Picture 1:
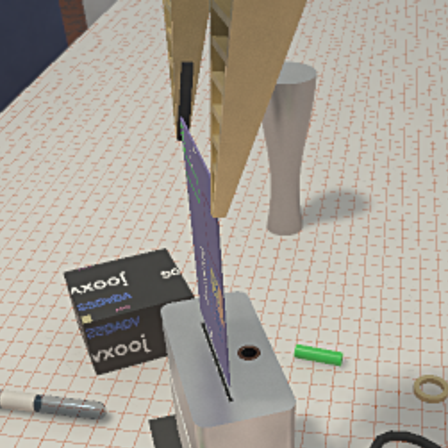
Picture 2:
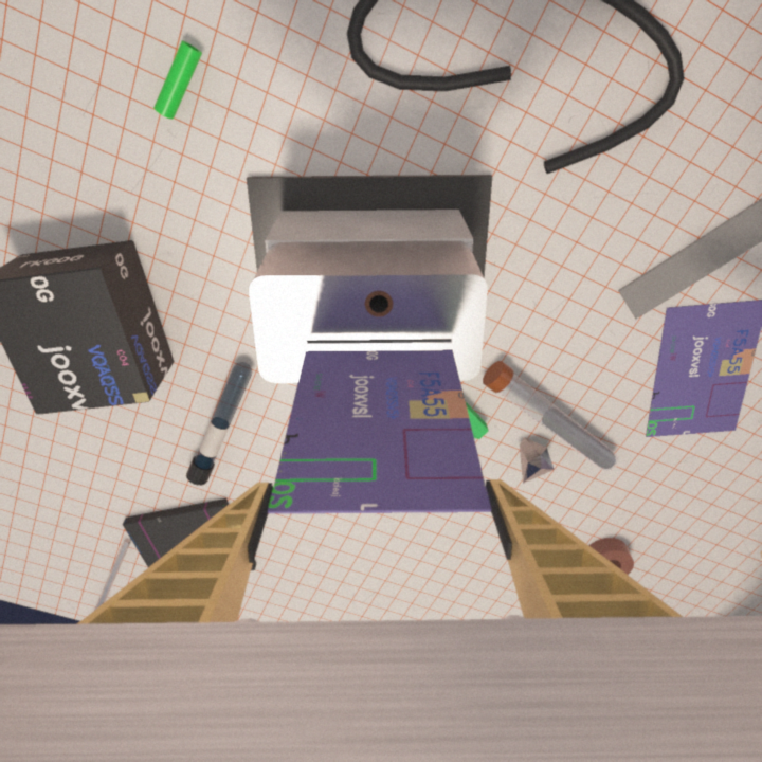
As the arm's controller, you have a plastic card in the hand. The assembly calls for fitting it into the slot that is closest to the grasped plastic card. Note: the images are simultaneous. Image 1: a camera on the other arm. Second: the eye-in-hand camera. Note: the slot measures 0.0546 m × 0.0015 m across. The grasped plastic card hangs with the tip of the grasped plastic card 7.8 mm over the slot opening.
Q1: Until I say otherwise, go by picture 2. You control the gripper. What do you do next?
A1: It's lined up and straight, so guide it straight in.
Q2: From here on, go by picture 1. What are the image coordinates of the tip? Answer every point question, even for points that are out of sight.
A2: (214, 345)
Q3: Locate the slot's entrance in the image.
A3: (215, 359)
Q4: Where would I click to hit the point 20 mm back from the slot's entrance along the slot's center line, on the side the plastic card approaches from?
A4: (212, 323)
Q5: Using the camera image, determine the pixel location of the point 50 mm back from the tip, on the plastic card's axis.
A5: (205, 243)
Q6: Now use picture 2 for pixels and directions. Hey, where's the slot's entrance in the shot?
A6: (379, 341)
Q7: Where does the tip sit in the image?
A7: (379, 350)
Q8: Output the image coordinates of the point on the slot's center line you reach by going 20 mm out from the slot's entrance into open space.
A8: (379, 366)
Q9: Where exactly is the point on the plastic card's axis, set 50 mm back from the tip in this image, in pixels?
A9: (379, 427)
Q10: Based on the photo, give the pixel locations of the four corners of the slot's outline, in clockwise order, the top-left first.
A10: (309, 340), (449, 338), (449, 342), (309, 343)
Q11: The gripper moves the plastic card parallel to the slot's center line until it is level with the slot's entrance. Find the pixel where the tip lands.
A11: (378, 341)
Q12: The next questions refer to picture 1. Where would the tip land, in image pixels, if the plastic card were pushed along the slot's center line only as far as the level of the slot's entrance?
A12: (215, 359)
